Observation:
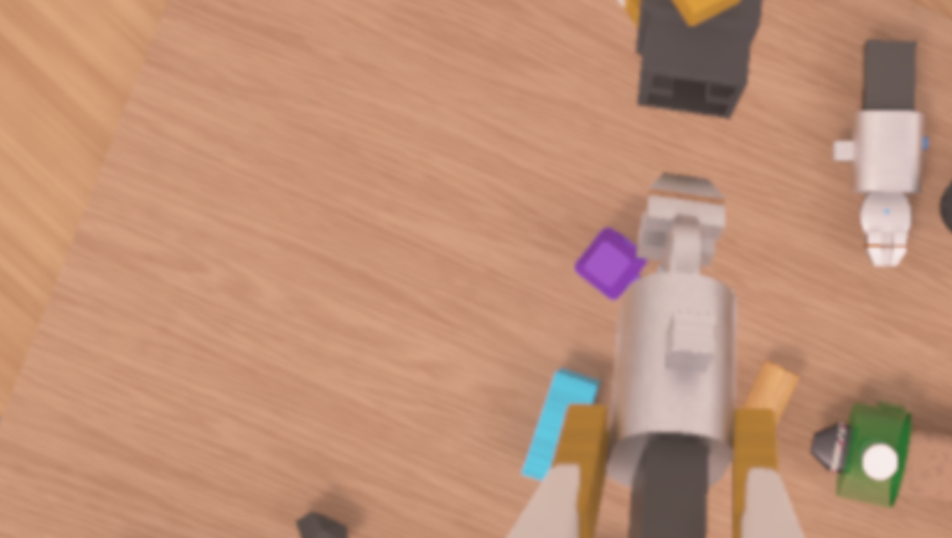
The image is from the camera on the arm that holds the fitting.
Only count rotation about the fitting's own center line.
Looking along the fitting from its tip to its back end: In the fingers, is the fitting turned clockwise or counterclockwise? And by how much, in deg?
Counterclockwise, 10.9 degrees
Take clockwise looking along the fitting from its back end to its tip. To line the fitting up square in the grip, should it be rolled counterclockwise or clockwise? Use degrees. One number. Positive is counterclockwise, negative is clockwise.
10.9
